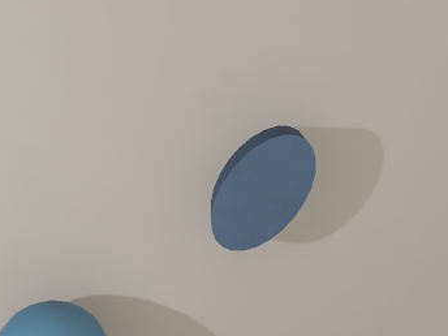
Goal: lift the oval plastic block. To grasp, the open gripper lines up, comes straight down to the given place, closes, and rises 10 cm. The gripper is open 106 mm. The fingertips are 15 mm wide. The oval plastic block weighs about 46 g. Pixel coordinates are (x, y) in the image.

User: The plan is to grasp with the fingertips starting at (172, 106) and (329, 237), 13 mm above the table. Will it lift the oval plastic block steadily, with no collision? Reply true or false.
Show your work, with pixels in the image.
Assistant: Way in: clear.
The fingers overlap it by 11 mm from their tips.
Width at the pads: 40 mm
Once gripped, the pads press on it head-on.
Weight: about 46 g
Center of mass: (260, 188), 4 mm horizontally from the middle of where it's gripped
The pads can hold that.
Answer: true
